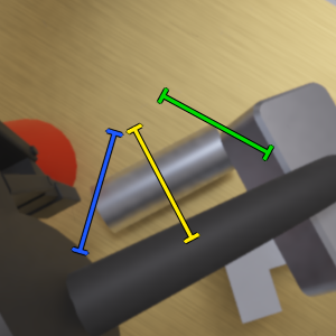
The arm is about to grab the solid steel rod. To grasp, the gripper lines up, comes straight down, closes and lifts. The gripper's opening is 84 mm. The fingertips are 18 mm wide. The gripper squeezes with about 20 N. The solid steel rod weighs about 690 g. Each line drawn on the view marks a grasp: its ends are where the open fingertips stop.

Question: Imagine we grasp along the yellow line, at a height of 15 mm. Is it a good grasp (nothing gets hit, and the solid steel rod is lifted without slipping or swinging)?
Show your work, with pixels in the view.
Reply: Open fingertips: (134, 128) and (191, 238)
Way in: clear.
The fingers overlap it by 20 mm from their tips.
Width at the pads: 34 mm
Once gripped, the pads press on it head-on.
Weight: about 690 g
Center of mass: (164, 177), 3 mm horizontally from the middle of where it's gripped
The pads can hold that.
Answer: Yes.
